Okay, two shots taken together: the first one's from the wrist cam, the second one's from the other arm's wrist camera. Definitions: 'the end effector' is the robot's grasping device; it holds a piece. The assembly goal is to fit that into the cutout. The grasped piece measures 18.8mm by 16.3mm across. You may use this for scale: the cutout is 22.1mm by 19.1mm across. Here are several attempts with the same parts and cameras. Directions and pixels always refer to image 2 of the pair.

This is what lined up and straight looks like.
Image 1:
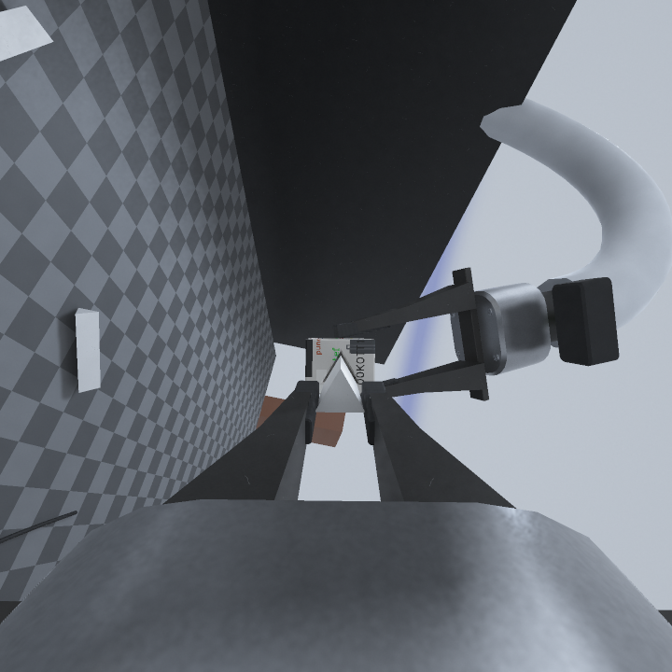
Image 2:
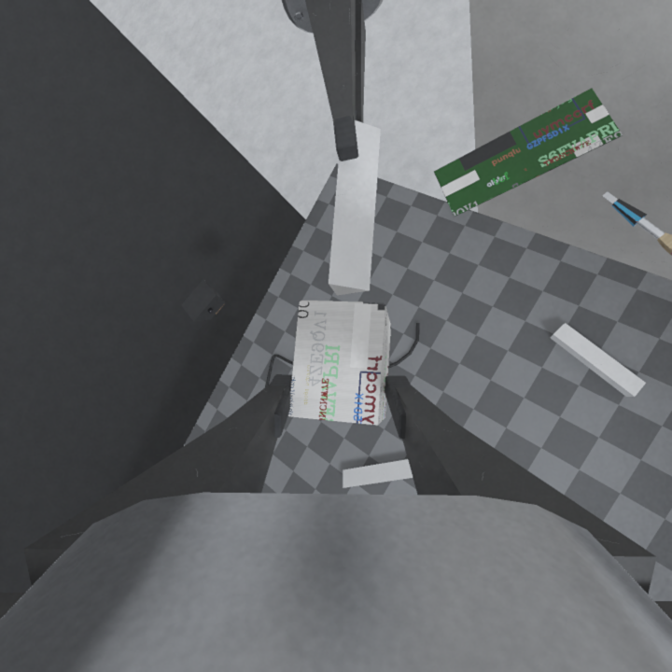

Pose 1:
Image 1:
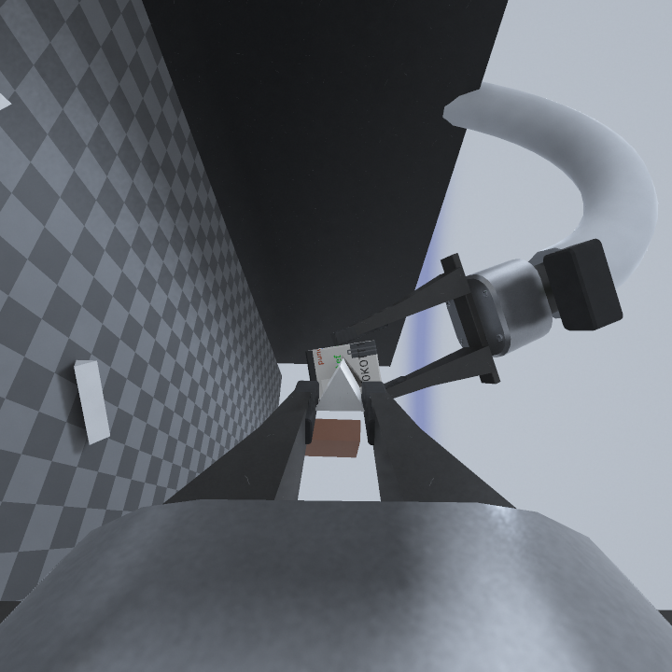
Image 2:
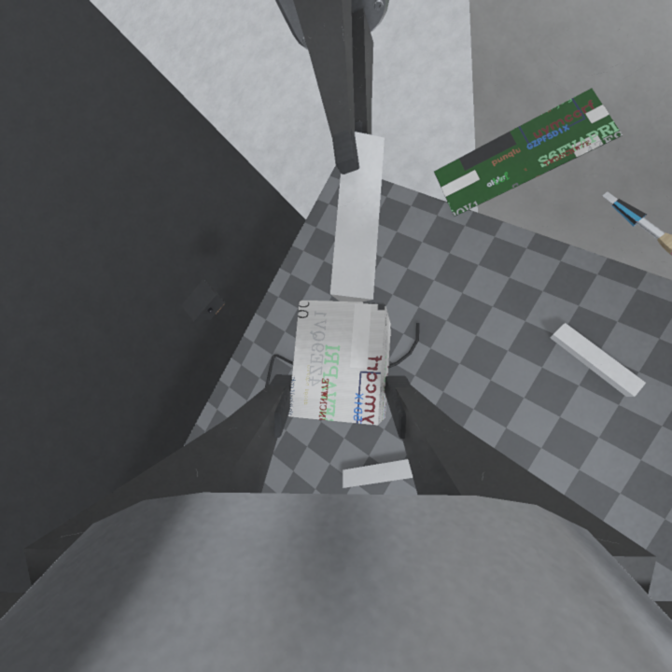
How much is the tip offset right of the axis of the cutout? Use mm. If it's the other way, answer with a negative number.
2.3
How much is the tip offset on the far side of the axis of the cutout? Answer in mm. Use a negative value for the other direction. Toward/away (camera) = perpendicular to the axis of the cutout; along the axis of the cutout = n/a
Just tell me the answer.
1.1
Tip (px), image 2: (349, 299)
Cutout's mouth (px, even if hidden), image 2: (343, 312)

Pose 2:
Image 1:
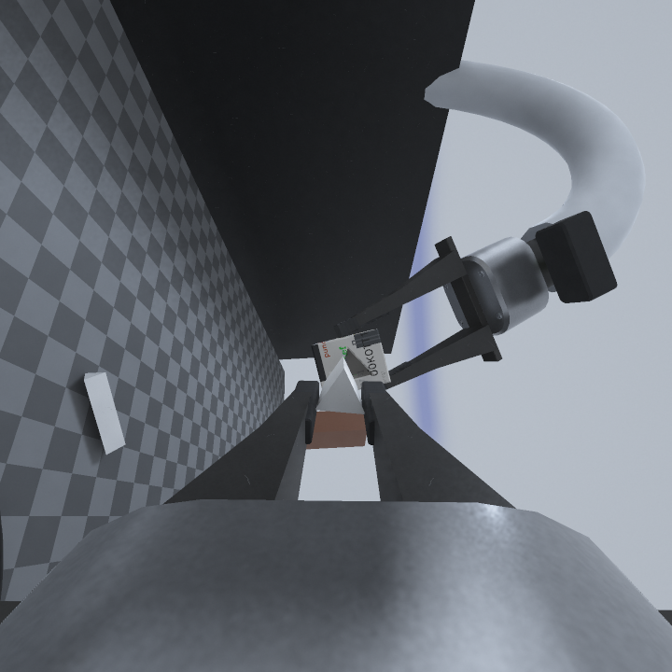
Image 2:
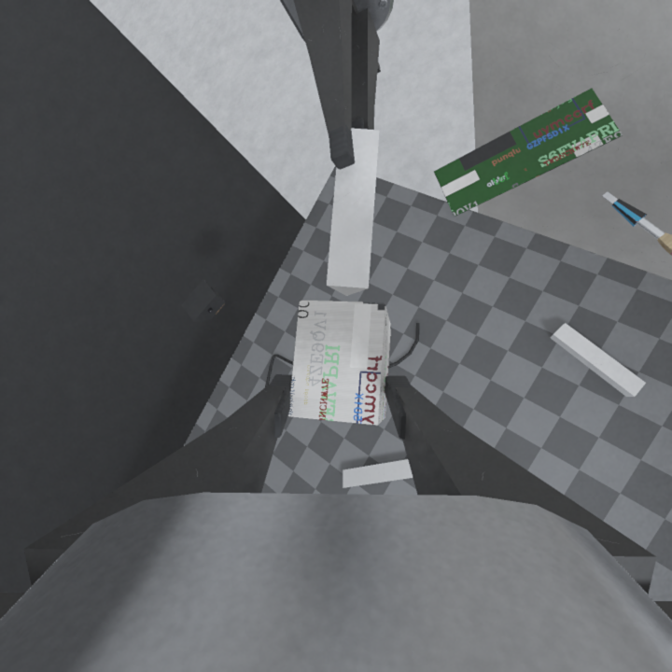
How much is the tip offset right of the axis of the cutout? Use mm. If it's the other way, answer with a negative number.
1.0
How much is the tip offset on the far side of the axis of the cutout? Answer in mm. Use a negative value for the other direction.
7.2
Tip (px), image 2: (347, 290)
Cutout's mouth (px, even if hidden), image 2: (343, 312)

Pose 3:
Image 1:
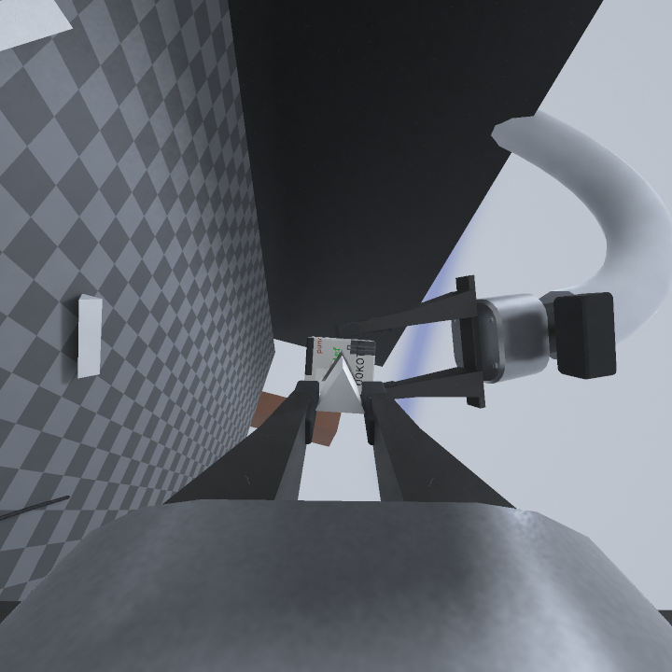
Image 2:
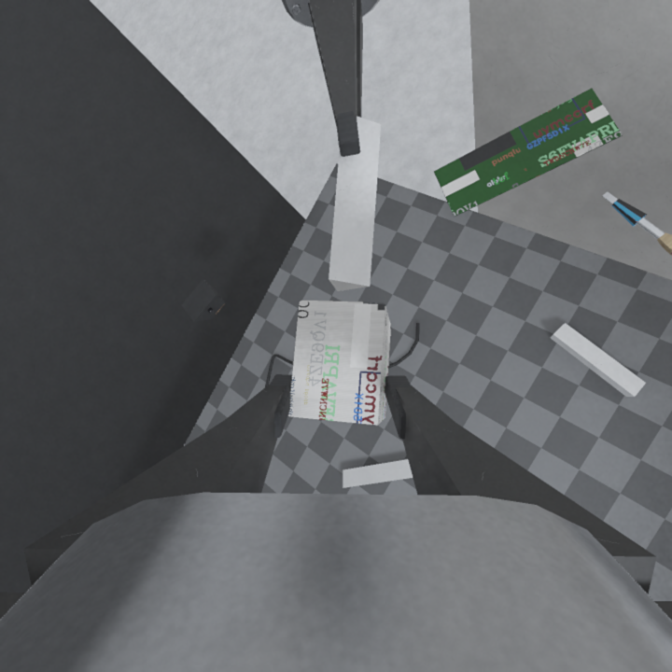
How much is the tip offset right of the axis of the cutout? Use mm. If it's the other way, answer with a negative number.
0.0
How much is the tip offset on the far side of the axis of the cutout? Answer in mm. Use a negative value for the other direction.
-0.6
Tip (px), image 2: (345, 285)
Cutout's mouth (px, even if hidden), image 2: (343, 312)

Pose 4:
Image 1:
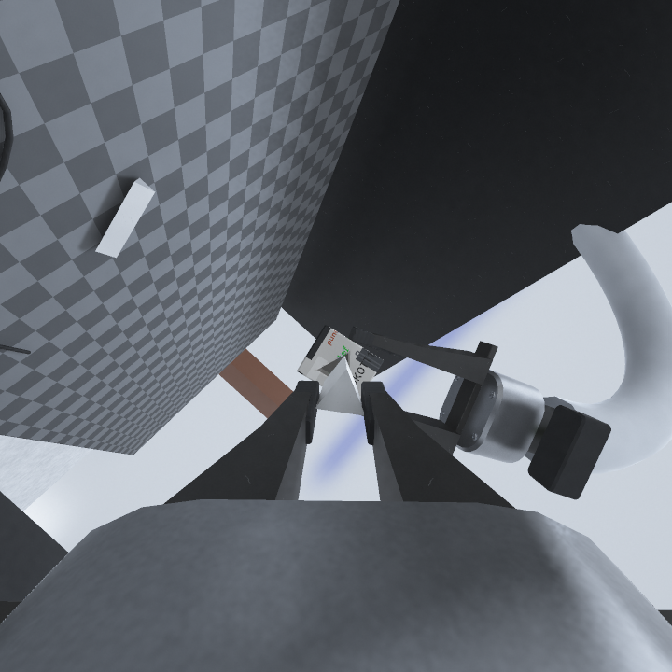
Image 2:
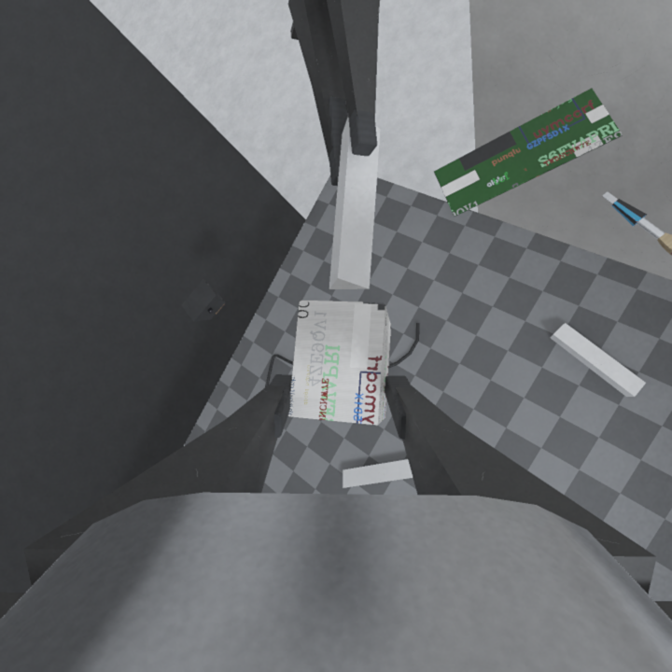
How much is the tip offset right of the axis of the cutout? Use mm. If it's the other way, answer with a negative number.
0.0
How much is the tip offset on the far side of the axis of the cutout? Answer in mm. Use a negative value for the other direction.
-2.5
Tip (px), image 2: (345, 285)
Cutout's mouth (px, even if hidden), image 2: (343, 312)

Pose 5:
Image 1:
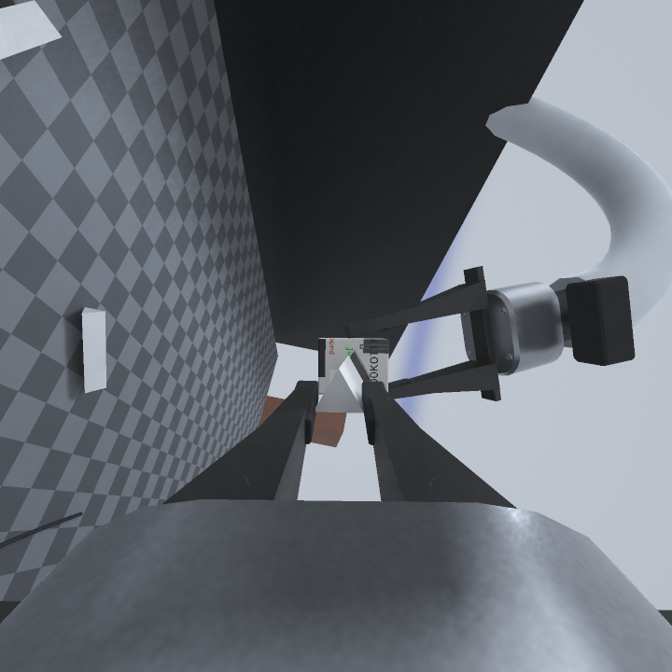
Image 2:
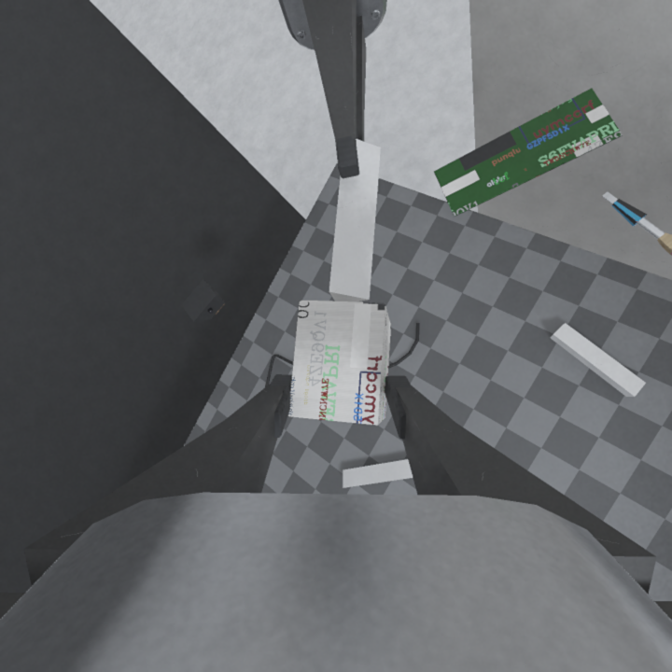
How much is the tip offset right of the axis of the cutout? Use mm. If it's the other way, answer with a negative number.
0.4
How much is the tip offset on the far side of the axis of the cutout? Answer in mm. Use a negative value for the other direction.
3.5
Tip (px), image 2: (345, 298)
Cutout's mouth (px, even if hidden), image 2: (343, 312)
